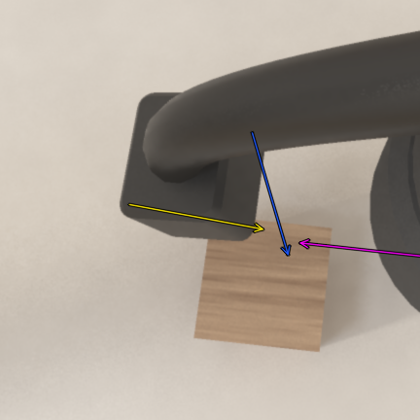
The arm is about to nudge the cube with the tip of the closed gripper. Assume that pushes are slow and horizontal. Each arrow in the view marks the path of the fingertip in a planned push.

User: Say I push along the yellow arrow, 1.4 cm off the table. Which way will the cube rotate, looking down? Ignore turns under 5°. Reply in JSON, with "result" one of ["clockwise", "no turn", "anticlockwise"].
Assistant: {"result": "clockwise"}
